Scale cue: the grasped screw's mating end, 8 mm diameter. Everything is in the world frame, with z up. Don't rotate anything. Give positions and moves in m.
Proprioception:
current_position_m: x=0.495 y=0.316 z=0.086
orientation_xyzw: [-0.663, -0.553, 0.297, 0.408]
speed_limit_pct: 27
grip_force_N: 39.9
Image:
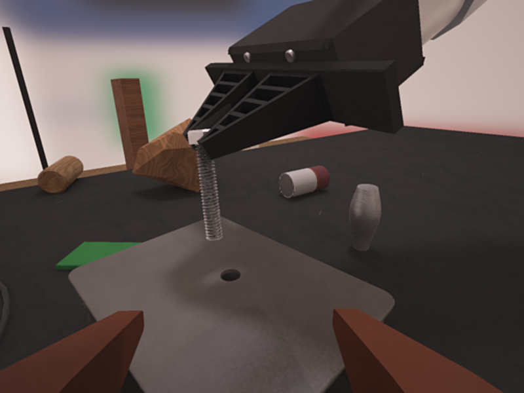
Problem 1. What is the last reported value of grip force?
39.9 N

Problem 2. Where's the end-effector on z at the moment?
0.086 m

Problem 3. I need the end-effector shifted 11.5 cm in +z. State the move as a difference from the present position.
x=0.000 y=0.000 z=0.115

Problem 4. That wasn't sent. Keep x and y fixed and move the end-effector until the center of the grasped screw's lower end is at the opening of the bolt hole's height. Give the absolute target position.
x=0.495 y=0.316 z=0.074
